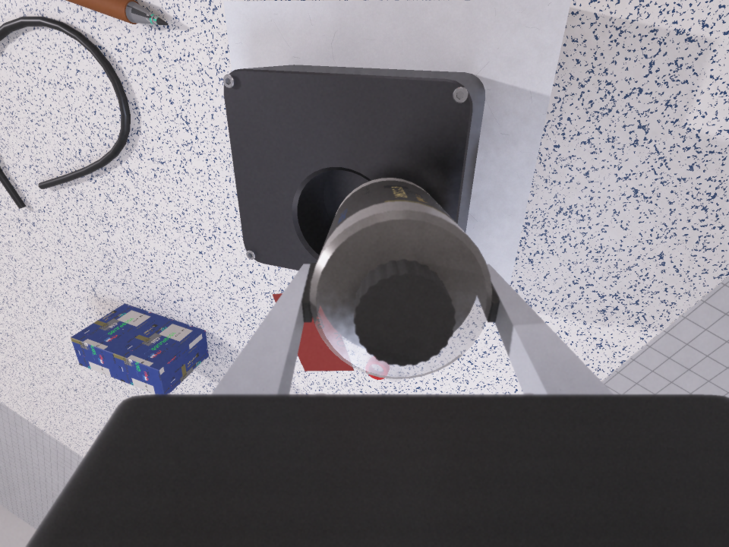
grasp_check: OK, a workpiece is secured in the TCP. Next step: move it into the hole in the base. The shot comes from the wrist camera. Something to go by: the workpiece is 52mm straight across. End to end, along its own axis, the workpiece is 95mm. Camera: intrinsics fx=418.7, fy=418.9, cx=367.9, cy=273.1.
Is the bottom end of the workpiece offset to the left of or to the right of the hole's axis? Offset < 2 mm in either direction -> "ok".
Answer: right
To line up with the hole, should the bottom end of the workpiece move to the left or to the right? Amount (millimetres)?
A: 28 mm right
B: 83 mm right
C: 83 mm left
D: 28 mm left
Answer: D
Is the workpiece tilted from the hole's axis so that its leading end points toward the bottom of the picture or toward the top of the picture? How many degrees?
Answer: 10° down
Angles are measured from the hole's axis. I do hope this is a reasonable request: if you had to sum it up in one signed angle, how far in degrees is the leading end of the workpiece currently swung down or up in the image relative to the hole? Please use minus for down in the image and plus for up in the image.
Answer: -10°
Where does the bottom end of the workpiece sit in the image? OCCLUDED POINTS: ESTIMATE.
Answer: [388, 233]
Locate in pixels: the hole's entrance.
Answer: [341, 222]
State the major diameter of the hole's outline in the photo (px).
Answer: 104
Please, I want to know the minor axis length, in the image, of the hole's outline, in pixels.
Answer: 88
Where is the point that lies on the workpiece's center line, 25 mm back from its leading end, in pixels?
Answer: [390, 248]
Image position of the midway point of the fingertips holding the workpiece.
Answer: [395, 272]
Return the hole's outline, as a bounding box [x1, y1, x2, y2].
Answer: [295, 171, 391, 269]
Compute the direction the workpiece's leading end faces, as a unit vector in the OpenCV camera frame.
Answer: [0.00, -0.32, 0.95]
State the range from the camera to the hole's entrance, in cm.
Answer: 21.7 cm
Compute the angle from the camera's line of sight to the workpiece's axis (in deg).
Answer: 14
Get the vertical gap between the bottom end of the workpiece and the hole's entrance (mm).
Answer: 11
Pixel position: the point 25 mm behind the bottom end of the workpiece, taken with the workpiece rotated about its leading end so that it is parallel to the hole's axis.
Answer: [370, 256]
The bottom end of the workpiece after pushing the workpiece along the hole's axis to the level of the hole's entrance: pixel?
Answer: [394, 225]
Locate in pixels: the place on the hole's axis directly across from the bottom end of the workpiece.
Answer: [332, 230]
